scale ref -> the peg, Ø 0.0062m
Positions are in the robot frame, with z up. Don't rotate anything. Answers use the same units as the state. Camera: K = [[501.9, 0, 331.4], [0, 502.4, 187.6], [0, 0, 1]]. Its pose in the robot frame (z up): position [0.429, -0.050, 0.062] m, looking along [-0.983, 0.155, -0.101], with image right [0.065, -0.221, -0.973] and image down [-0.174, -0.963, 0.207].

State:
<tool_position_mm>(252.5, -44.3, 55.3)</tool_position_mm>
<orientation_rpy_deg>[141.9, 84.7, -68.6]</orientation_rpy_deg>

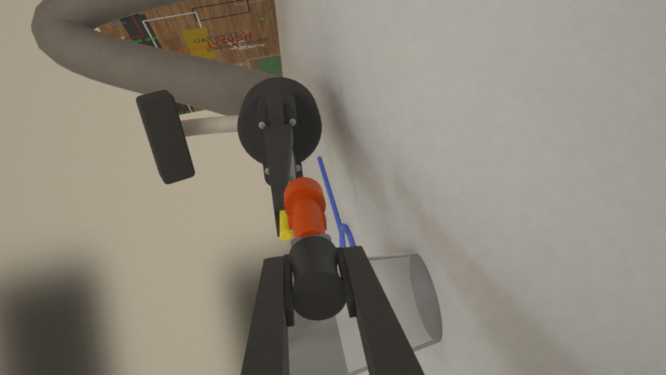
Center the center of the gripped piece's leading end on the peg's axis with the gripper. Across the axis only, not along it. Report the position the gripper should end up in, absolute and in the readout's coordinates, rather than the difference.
(241.8, -59.8, 66.6)
